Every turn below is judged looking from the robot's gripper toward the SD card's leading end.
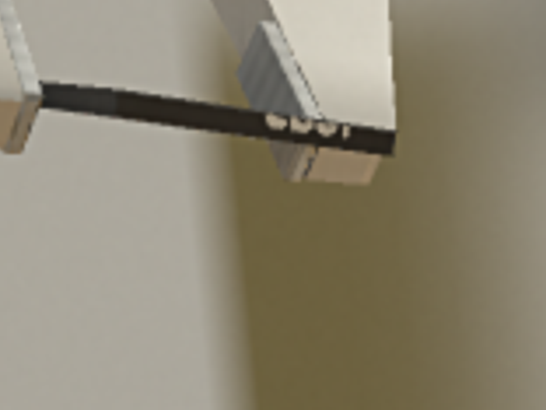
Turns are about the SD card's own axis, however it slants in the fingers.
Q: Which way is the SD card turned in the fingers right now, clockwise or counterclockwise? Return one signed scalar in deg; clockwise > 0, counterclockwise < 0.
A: -2

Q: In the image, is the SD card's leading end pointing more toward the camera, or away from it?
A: toward

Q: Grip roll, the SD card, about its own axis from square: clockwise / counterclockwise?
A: counterclockwise
